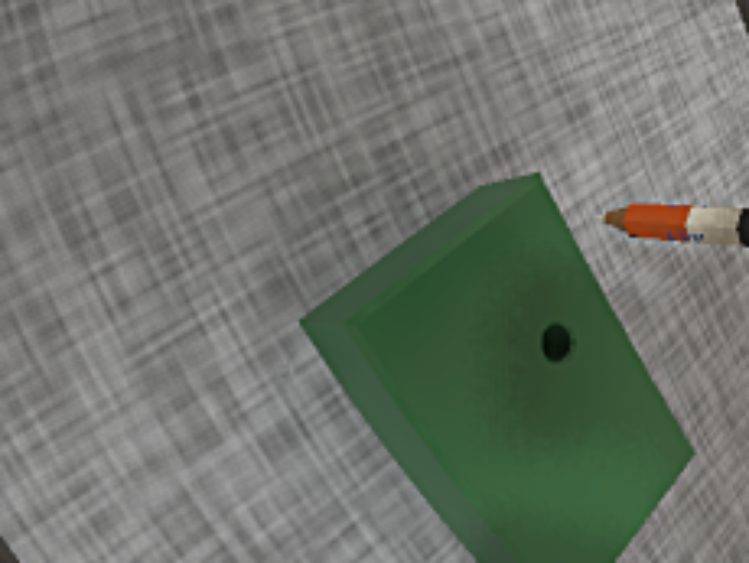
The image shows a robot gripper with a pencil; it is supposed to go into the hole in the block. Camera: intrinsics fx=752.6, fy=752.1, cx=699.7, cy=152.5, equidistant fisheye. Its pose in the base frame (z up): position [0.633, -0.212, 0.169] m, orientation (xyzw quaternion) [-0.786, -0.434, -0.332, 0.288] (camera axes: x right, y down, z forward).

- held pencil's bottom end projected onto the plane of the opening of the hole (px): (561, 223)
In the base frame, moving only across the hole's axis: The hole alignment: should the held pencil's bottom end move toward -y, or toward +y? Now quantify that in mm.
-y, 18.5 mm
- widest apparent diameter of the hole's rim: 38 px
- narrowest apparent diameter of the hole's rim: 29 px
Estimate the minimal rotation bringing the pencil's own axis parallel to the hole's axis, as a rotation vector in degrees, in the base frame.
[-1, -10, 0]
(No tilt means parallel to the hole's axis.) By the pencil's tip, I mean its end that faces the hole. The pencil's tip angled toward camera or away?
toward
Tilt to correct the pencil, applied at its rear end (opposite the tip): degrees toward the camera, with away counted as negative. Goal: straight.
4°
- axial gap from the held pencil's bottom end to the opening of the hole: 13.2 mm
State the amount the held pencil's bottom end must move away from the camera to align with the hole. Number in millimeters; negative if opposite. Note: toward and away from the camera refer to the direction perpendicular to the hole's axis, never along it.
-3.8
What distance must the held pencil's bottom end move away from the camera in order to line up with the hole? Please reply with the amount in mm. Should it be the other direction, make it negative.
-3.8
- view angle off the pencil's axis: 48°
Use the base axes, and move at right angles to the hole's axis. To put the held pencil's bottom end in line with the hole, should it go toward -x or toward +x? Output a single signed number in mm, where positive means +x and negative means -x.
22.8
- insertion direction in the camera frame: [-0.77, 0.16, 0.61]
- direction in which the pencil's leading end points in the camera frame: [-0.82, 0.00, 0.57]
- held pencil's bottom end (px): (598, 217)
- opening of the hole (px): (558, 342)
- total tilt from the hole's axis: 10°
